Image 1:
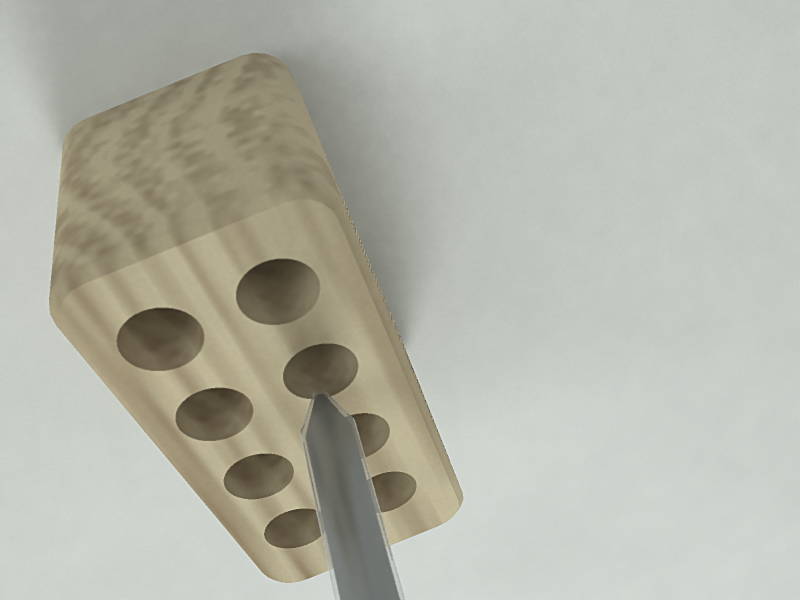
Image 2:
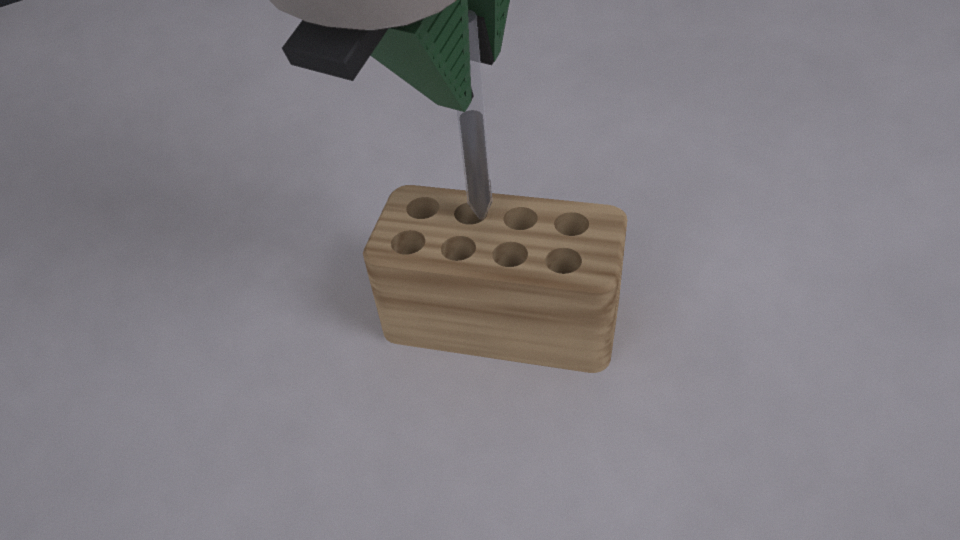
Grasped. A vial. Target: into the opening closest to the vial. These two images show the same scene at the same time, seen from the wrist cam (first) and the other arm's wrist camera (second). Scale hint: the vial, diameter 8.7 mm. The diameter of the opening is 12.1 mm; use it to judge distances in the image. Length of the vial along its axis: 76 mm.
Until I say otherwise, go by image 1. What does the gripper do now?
Shift the vial 5 mm nearer to the camera. Then slide it straight in.
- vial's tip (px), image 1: x=319, y=394
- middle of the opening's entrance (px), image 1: x=321, y=372
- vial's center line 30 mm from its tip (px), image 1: x=358, y=553
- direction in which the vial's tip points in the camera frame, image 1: [-0.24, -0.63, 0.74]
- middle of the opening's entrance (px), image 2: x=470, y=213
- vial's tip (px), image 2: x=481, y=217
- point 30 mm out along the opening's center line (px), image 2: x=463, y=144
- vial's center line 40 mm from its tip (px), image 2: x=471, y=124
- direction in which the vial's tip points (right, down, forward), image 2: [0.08, 0.68, 0.73]
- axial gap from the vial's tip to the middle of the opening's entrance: 0 mm
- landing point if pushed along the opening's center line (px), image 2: x=481, y=217
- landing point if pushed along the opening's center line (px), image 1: x=319, y=393
